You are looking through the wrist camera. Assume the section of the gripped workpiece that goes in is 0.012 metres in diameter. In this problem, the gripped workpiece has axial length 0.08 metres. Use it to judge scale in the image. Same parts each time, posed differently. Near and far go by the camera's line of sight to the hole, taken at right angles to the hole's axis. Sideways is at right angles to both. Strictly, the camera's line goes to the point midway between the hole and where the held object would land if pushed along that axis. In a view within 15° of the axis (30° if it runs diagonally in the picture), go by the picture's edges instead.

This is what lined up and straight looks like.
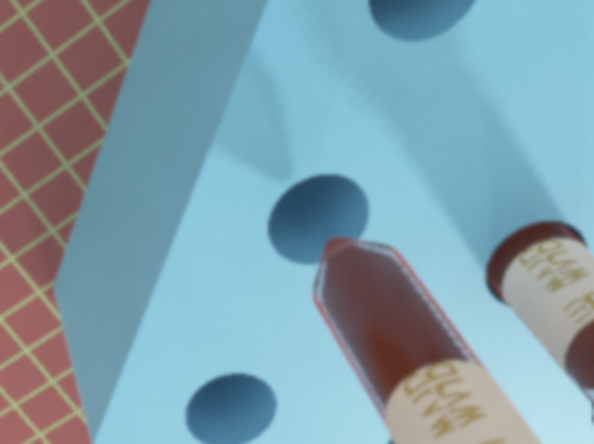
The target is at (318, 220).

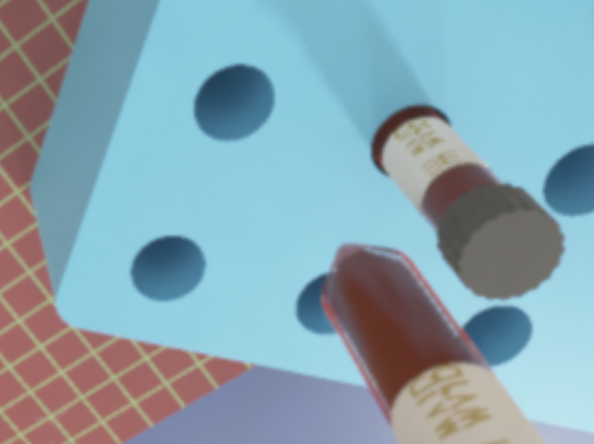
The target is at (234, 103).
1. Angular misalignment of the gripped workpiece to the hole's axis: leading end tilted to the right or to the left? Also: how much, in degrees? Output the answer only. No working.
right, 0.7°
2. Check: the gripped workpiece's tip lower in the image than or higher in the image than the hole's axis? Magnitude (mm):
higher, 1 mm
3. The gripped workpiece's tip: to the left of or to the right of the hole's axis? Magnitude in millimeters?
right, 1 mm

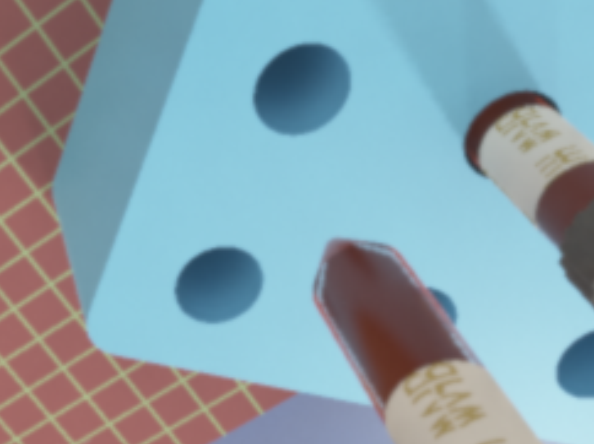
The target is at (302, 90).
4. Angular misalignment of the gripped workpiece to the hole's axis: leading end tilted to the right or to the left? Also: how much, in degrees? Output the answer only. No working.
left, 0.6°
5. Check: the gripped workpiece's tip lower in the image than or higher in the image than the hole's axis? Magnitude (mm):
lower, 12 mm

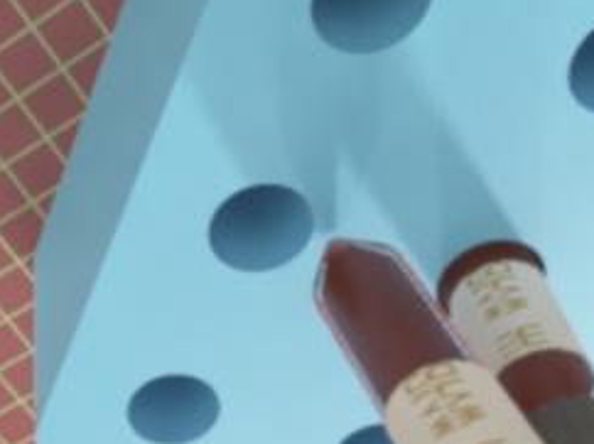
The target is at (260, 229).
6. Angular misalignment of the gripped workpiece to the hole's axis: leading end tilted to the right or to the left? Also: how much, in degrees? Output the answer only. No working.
left, 7.0°
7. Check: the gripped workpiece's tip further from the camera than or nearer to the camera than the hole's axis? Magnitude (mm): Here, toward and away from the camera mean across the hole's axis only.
further, 5 mm
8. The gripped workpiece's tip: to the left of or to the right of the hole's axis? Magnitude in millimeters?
right, 8 mm

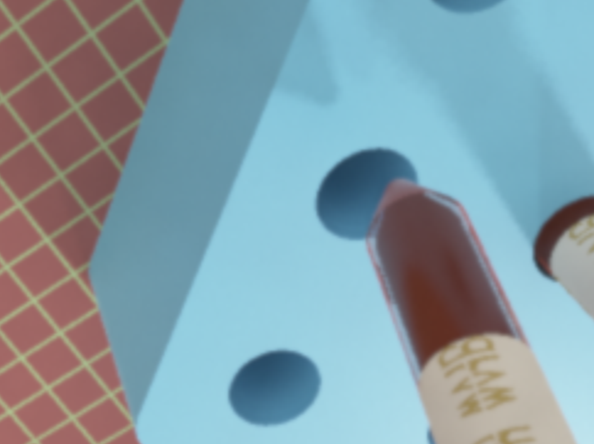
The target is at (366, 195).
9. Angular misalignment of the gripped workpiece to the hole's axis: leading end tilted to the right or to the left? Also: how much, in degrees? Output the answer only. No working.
right, 8.3°
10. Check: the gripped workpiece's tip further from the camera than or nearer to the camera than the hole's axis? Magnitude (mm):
nearer, 4 mm
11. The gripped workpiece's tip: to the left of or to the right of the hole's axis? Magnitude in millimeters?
right, 4 mm

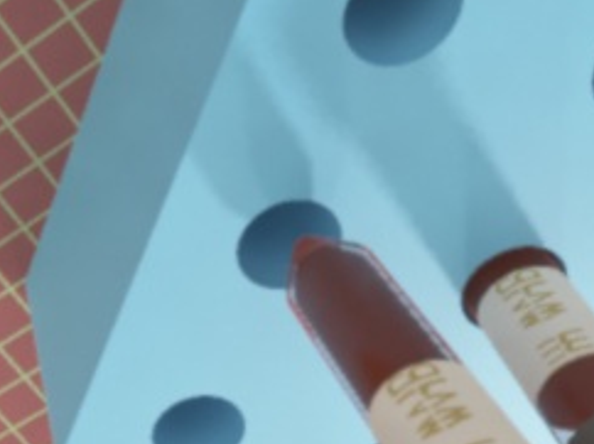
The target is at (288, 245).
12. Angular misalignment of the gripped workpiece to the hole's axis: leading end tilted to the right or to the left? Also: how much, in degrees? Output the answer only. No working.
left, 4.6°
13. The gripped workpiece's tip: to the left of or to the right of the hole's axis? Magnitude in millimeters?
right, 2 mm
